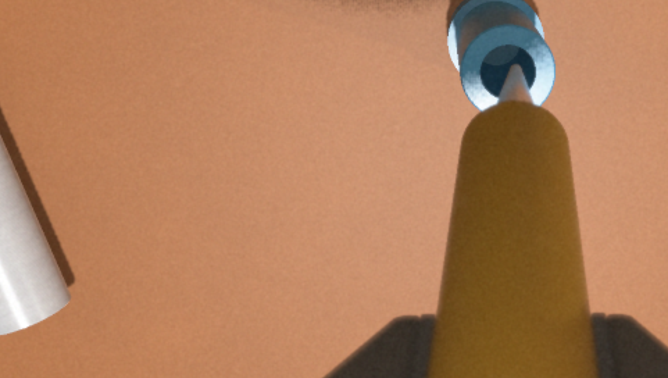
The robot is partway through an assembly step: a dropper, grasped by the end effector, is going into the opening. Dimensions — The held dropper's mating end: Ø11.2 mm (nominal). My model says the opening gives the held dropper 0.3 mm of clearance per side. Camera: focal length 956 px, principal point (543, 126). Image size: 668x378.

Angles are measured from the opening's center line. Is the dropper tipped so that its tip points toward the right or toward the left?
Its tip points toward the right.
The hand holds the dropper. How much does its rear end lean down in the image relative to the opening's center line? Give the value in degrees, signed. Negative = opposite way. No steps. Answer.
7.8
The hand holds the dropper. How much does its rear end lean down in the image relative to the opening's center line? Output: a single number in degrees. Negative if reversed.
7.8
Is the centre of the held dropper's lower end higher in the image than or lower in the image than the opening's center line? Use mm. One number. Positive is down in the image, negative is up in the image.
-2.0
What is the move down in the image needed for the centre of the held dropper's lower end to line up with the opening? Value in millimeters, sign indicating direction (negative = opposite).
2.0
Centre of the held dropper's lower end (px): (515, 69)
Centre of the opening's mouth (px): (508, 72)
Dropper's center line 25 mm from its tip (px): (515, 114)
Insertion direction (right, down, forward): [-0.11, -0.24, 0.96]
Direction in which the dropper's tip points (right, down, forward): [-0.02, -0.37, 0.93]
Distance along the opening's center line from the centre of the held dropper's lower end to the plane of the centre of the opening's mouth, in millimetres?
Unclear from nearly end-on: roughly 3 to 24 mm. A look from the side would settle it.
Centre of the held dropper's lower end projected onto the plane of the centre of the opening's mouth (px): (512, 63)
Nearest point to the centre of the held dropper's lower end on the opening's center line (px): (510, 79)
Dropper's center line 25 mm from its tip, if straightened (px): (527, 96)
